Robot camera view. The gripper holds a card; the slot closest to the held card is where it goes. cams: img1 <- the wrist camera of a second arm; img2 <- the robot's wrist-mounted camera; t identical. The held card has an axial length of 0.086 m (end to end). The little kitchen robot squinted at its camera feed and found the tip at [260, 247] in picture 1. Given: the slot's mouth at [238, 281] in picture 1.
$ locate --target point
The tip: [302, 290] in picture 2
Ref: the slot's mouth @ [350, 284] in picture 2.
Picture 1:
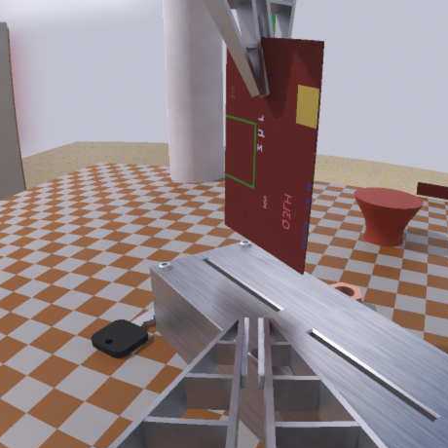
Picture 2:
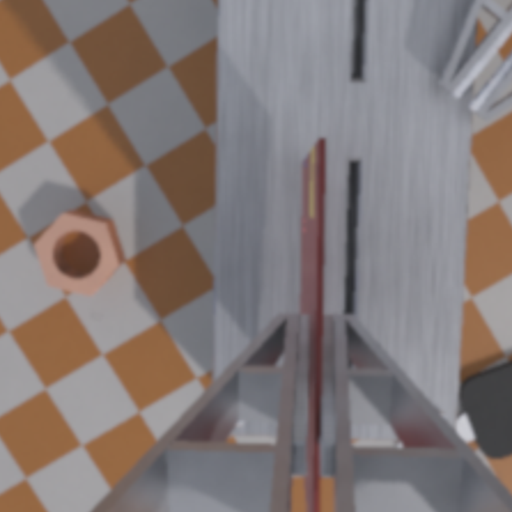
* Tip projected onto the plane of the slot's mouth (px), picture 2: [302, 279]

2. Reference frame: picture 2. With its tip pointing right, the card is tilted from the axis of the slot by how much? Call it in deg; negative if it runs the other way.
-1

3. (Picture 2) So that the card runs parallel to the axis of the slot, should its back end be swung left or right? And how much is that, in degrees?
Left, 1°

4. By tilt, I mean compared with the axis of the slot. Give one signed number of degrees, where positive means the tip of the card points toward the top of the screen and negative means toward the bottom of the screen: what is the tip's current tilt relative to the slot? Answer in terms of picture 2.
-4

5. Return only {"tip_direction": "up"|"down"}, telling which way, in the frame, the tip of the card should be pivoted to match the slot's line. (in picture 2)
{"tip_direction": "up"}

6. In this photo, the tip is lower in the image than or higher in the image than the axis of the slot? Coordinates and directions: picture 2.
Higher
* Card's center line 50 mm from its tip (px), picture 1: [265, 131]
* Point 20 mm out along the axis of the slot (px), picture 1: [238, 238]
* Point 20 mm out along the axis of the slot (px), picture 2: [354, 300]
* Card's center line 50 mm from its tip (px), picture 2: [309, 320]

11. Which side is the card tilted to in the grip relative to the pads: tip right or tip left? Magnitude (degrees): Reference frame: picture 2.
Left, 2°
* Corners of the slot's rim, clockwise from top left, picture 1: [203, 259], [207, 258], [281, 308], [276, 310]
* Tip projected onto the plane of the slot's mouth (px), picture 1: [259, 275]
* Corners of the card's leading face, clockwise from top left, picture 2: [302, 168], [306, 168], [302, 410], [298, 410]

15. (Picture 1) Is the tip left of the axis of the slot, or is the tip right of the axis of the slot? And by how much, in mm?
Right, 9.2 mm

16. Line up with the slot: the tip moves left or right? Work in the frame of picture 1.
Left
